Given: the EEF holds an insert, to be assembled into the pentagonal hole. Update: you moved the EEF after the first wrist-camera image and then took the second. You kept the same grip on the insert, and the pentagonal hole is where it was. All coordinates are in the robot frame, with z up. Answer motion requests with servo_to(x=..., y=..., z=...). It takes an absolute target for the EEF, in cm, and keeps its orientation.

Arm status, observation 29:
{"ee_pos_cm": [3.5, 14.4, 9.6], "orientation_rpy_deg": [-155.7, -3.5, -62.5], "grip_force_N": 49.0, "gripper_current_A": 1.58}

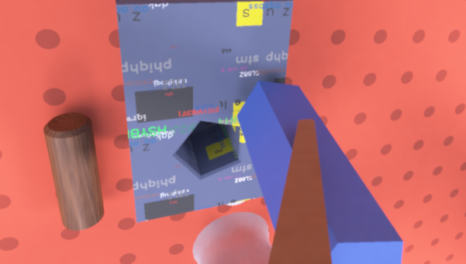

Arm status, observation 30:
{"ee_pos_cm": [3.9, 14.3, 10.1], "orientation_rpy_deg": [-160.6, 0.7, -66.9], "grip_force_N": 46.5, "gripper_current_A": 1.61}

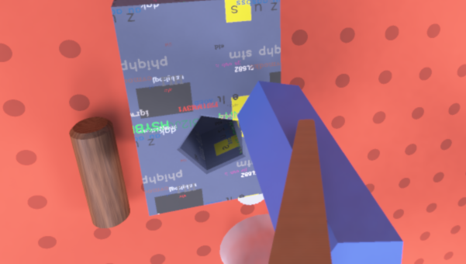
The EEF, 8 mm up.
servo_to(x=3.9, y=14.3, z=10.9)
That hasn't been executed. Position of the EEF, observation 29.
[3.5, 14.4, 9.6]
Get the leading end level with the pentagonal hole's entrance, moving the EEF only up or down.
servo_to(x=3.9, y=14.3, z=9.0)
